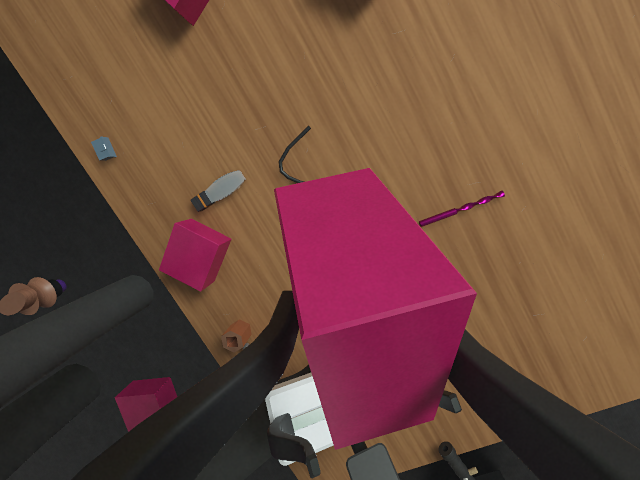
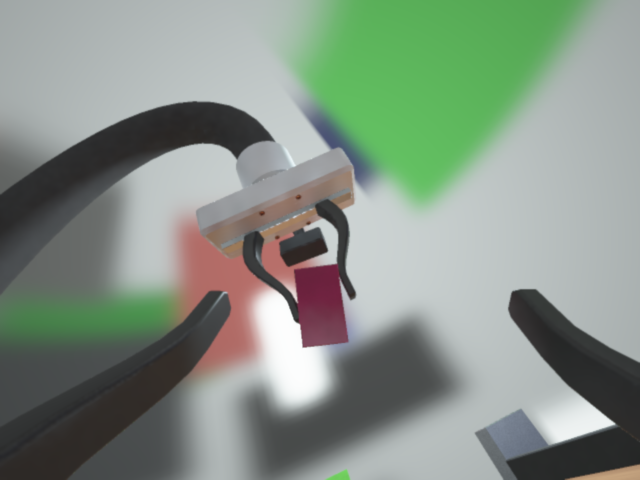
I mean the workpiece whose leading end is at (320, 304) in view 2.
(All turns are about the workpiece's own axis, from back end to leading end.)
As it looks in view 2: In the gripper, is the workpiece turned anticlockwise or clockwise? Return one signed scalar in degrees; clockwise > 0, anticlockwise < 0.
17

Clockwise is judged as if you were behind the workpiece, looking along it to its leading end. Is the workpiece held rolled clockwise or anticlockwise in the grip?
anticlockwise

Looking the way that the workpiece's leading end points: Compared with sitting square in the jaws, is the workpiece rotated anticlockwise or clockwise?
anticlockwise

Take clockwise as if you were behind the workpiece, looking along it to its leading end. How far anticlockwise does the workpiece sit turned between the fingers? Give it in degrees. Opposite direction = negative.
17
